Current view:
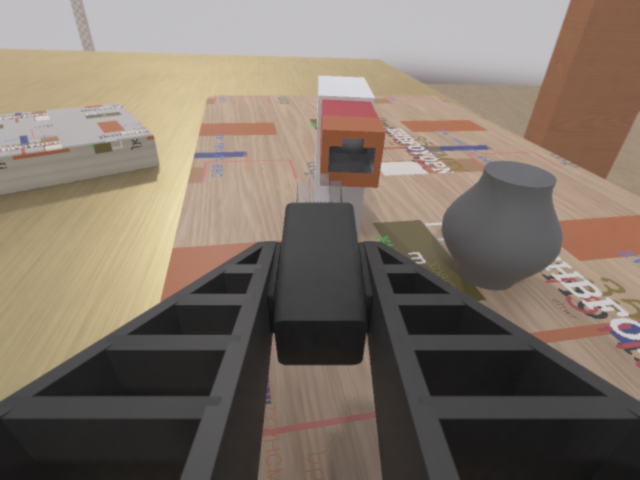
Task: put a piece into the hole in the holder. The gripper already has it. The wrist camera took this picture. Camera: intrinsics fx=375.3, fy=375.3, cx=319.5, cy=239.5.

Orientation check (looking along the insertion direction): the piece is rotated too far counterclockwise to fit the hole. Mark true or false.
True

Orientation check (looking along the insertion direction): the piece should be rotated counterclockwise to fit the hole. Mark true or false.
False

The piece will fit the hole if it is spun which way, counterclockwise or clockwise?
clockwise

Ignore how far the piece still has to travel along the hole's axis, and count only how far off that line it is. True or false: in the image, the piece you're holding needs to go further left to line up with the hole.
False

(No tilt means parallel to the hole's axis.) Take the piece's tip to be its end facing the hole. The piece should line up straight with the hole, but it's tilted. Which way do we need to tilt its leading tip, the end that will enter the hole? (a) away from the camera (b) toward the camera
a

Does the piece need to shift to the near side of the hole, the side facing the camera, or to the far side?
near
